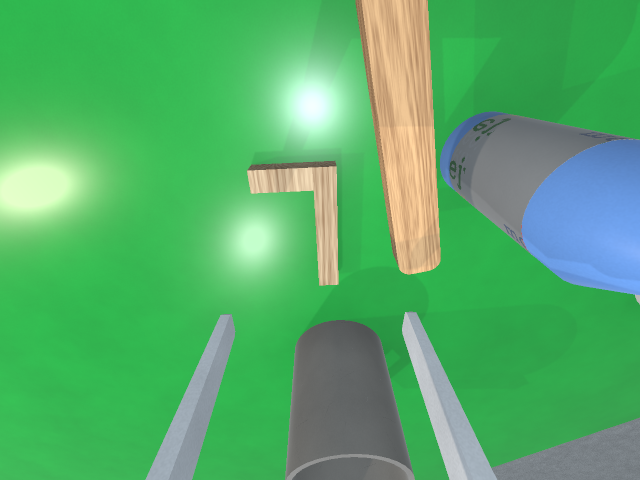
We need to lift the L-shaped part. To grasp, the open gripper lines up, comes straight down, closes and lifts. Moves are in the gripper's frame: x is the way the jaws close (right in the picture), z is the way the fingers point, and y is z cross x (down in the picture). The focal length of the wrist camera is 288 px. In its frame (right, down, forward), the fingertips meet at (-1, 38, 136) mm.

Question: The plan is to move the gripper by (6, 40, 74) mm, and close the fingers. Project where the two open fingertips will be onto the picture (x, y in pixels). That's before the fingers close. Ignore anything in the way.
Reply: (273, 289) and (378, 287)

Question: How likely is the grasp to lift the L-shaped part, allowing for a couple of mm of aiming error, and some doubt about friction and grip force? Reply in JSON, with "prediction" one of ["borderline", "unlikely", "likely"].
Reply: {"prediction": "borderline"}

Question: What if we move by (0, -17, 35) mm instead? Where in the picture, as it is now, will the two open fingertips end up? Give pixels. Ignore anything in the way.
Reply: (244, 253) and (390, 251)

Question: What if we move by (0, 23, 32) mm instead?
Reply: (252, 311) and (384, 309)

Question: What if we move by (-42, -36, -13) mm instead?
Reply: (93, 281) and (311, 278)
